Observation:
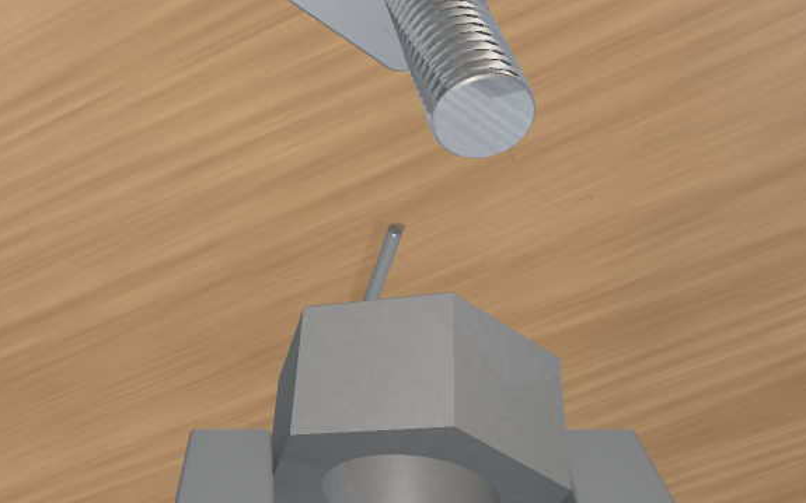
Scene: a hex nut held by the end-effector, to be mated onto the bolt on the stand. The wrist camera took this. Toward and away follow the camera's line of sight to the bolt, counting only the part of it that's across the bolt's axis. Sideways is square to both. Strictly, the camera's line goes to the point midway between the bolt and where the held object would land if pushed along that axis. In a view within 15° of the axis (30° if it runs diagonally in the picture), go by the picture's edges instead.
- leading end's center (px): [412, 366]
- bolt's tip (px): [484, 118]
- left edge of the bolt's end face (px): [436, 134]
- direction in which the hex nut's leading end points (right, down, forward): [0.14, -0.71, 0.69]
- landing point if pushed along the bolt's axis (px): [343, 96]
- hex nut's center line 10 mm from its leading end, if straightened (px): [433, 448]
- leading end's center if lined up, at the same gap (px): [603, 388]
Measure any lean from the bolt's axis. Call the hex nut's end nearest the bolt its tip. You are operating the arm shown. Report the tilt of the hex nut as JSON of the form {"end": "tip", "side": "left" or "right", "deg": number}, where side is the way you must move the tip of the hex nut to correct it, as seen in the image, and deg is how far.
{"end": "tip", "side": "left", "deg": 15}
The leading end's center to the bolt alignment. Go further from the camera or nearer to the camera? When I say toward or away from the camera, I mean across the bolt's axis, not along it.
further
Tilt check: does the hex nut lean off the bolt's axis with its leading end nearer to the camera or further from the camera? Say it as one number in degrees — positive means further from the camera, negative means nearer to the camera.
-7
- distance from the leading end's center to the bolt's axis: 21.7 mm
